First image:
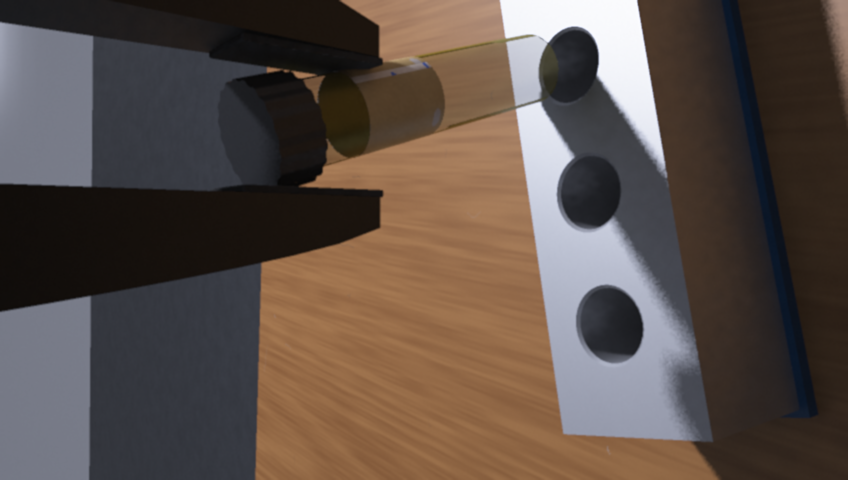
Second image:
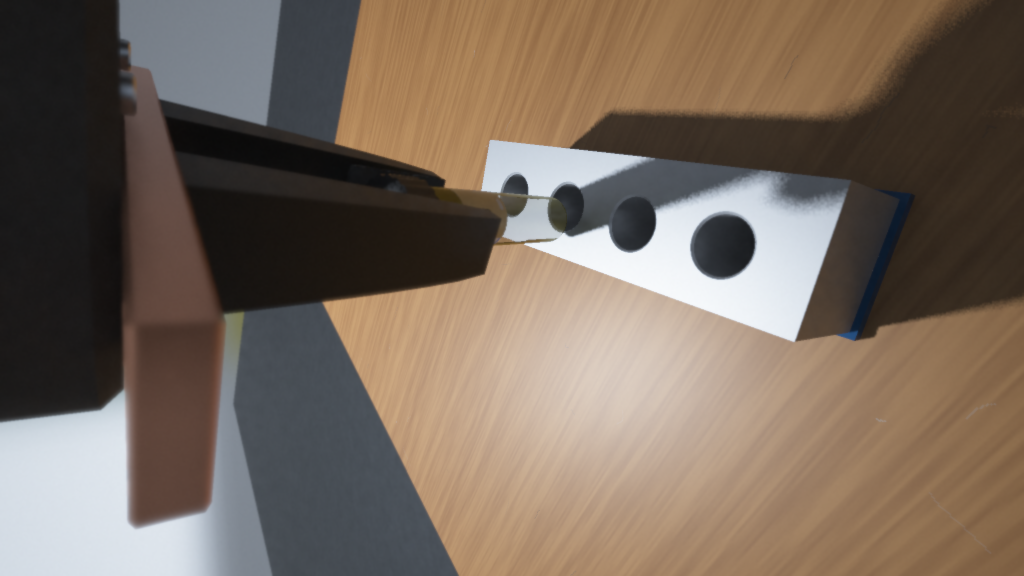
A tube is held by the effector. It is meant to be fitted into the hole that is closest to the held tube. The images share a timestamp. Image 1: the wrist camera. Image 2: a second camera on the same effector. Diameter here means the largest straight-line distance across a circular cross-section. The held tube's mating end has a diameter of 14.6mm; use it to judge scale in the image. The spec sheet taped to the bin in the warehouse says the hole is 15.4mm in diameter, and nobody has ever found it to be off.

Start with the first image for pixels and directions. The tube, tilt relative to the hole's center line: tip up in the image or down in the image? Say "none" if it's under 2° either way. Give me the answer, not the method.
up
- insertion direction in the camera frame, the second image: [0.79, -0.01, 0.62]
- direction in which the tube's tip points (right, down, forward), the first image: [0.73, -0.31, 0.61]

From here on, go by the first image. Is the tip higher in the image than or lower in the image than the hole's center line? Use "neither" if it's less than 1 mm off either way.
lower

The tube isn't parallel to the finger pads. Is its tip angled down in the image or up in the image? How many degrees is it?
up, 17°
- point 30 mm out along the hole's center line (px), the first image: (462, 42)
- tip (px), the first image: (533, 68)
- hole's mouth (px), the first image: (567, 66)
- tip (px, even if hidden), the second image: (548, 219)
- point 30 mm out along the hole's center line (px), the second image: (492, 196)

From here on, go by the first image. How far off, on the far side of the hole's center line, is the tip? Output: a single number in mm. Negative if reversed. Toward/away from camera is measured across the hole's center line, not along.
4.3

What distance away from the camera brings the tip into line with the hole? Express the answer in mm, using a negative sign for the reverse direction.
-4.3
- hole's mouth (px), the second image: (565, 207)
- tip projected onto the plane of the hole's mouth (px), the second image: (561, 221)
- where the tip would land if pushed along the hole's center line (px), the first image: (551, 72)

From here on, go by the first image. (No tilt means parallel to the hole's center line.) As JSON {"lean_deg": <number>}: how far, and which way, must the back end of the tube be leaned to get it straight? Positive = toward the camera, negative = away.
{"lean_deg": -8}

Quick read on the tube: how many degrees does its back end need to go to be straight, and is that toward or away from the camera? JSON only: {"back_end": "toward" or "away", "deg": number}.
{"back_end": "away", "deg": 8}
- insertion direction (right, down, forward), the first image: [0.79, -0.01, 0.62]

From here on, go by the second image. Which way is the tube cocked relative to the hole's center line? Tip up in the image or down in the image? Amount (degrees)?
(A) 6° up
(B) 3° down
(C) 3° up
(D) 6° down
C

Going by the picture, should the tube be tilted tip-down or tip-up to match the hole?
tip-down
